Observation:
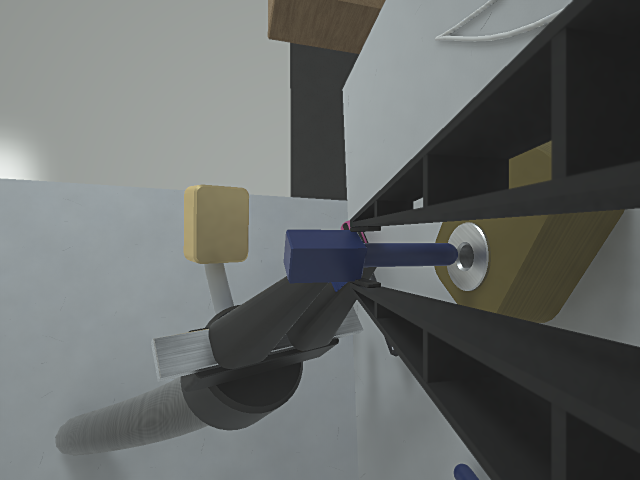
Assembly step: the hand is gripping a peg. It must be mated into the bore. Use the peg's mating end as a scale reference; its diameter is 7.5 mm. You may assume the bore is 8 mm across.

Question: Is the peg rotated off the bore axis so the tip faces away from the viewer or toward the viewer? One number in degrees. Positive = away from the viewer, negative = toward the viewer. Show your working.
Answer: If it were straight, the peg would be seen about 56° from end-on
It's seen about 56° from end-on
Its tail end leans 56 - 56 = 0°
So: 0
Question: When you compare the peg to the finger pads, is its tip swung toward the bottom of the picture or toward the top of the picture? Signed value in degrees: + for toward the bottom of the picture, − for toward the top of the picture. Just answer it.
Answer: 0
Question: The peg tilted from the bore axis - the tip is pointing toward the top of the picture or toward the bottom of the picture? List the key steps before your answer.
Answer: Tip at [455, 254]
50 mm back along its center line: [306, 255]
If it were straight, that would be at [306, 249]
The difference has a component of 6.3 px toward the bottom of the picture
At about 3.38 px/mm, that's 6.3 / 3.38 = 1.9 mm
Its tail end leans asin(1.9 / 50) = 2° that way, so its tip points toward the top of the picture
So: up
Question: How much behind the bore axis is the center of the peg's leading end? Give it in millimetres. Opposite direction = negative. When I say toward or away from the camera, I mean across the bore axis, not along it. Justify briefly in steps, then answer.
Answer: Tip at [455, 254], bore at [464, 256]
Gap along the axis ≈ 2.8 mm
Pushed straight in, it lands at [463, 254]
Its miss has a component of 1.2 px away from the viewer
Scale that way ≈ 1.86 px/mm
Offset = 1.2 / 1.86 = 0.6 mm
So: 0.6
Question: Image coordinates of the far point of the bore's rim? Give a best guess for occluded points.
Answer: [457, 256]
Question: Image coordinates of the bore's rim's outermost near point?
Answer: [472, 256]
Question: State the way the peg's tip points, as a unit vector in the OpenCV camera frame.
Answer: [0.97, 0.00, 0.24]
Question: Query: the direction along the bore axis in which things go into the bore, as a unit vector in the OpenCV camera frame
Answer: [0.97, 0.04, 0.24]
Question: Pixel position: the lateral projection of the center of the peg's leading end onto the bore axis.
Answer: [457, 256]
